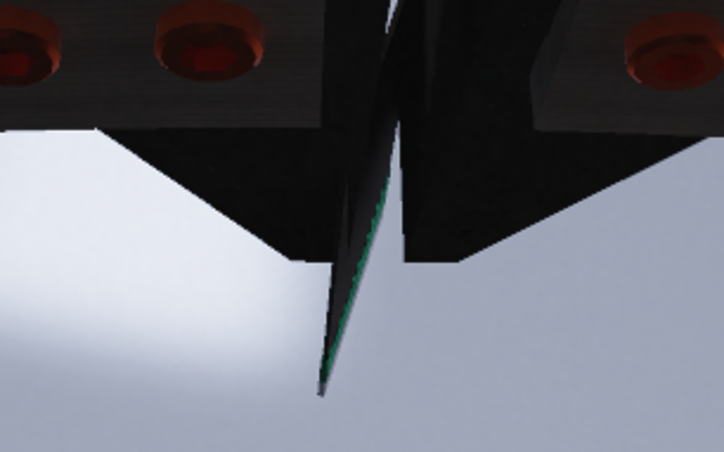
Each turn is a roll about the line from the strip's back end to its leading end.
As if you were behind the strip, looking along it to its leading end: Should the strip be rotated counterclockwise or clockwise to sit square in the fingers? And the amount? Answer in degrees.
18° counterclockwise
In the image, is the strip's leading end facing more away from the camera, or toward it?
Away
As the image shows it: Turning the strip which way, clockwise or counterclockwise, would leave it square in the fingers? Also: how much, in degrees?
18° counterclockwise
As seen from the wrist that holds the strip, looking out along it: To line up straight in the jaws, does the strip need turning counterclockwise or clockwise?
Counterclockwise
